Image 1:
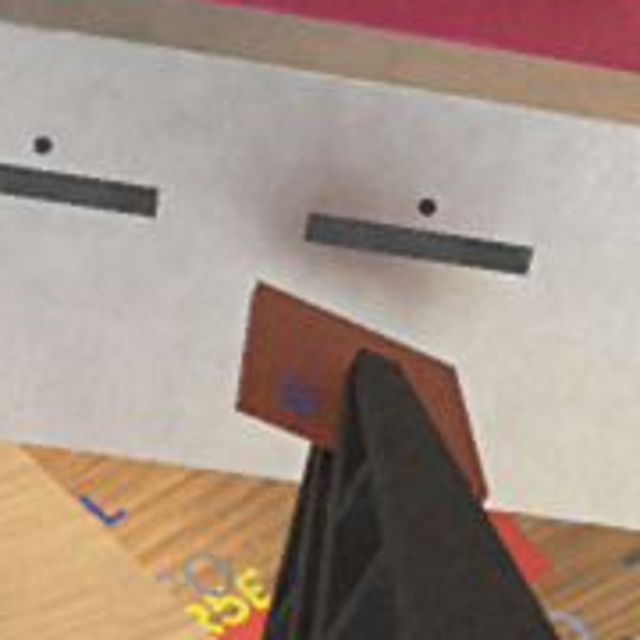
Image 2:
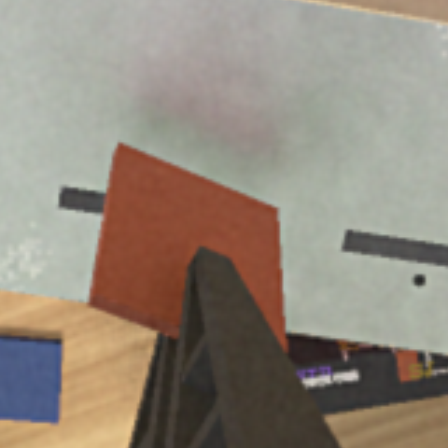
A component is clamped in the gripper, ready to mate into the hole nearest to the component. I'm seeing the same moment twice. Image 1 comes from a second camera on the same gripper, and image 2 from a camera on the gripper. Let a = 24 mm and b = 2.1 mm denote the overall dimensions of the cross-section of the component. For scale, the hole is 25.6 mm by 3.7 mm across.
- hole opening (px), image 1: [419, 244]
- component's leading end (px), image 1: [354, 331]
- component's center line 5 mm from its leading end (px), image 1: [355, 346]
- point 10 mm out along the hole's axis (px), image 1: [423, 283]
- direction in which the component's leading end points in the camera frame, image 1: [-0.03, -0.35, 0.93]
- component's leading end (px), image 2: [197, 180]
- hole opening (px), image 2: [146, 210]
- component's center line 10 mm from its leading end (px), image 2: [194, 223]
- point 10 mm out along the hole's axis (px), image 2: [143, 243]
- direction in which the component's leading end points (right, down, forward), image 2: [0.03, -0.61, 0.80]
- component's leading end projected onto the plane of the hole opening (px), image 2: [197, 161]
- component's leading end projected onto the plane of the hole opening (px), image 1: [354, 305]
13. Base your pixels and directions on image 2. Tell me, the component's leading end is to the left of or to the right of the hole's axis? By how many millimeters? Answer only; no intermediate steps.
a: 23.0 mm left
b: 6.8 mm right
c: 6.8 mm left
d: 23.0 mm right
b
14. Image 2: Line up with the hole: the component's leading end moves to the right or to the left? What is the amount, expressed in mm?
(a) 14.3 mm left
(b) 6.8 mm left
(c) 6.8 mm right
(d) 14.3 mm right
b
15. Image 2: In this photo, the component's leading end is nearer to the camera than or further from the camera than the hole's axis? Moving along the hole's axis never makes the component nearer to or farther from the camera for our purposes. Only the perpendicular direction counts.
nearer
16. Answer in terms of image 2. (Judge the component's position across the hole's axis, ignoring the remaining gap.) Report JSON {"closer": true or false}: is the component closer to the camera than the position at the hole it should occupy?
{"closer": true}
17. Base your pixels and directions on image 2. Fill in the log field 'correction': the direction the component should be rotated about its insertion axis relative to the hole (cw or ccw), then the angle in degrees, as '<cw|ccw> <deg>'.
ccw 16
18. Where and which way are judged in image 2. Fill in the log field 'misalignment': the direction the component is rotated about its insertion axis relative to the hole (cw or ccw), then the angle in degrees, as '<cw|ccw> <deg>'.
cw 16
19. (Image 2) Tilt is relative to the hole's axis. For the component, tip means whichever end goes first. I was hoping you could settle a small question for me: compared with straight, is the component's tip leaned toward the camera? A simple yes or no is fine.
Yes
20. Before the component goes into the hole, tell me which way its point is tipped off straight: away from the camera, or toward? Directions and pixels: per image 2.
Toward
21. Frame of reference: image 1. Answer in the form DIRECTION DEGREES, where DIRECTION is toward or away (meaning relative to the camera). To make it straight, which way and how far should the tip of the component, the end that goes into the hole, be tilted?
toward 8
